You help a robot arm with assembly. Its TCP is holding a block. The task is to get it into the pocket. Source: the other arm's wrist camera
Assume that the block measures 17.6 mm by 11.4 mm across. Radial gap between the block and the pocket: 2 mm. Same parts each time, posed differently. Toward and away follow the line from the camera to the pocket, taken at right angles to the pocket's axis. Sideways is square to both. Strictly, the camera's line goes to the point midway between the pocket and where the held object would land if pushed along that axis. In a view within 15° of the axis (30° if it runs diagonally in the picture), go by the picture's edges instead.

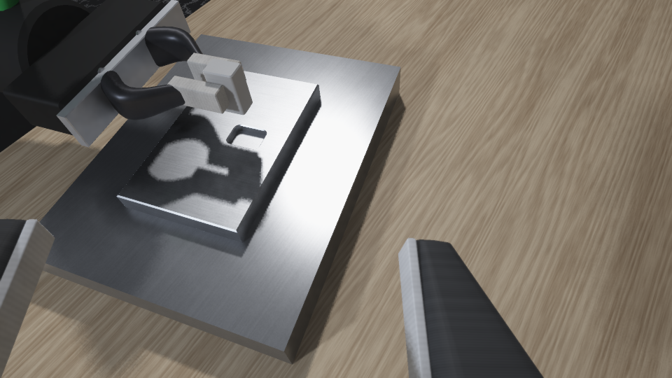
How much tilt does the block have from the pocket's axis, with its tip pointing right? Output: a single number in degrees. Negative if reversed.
0

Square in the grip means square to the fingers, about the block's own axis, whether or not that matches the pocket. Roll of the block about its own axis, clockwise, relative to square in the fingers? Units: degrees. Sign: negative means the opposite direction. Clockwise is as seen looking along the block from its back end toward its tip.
0

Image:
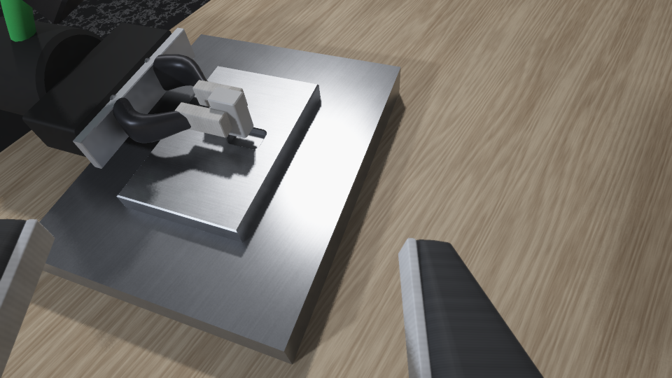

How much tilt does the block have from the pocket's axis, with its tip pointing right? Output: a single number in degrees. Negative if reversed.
0

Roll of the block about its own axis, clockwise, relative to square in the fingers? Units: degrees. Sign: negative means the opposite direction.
0
